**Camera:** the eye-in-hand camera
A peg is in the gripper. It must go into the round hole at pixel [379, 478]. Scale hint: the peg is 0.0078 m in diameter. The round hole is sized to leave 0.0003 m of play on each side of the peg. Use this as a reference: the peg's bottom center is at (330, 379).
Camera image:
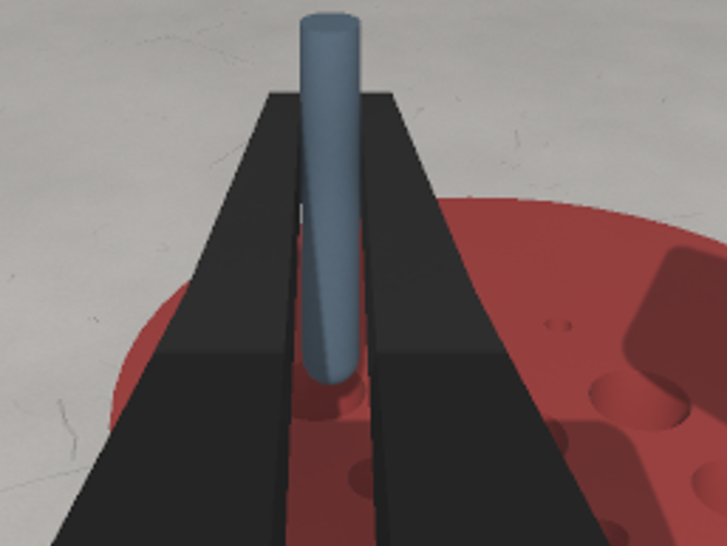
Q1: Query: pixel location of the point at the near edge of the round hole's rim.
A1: (380, 500)
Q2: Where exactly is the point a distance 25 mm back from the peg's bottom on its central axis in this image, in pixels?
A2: (330, 212)
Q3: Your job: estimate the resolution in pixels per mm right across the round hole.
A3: 7.7
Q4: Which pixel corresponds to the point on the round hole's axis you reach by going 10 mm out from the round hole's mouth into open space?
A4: (380, 410)
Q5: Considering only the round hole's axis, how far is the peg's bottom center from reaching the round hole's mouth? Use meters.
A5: 0.007 m
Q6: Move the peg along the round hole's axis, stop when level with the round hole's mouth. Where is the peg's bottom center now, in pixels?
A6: (330, 425)
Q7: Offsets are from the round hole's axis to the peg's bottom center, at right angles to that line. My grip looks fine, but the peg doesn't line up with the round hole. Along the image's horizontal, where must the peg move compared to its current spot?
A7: To the right of it.
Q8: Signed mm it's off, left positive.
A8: 7 mm
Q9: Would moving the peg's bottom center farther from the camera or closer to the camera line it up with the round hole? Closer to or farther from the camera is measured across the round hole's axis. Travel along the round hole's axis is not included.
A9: Closer
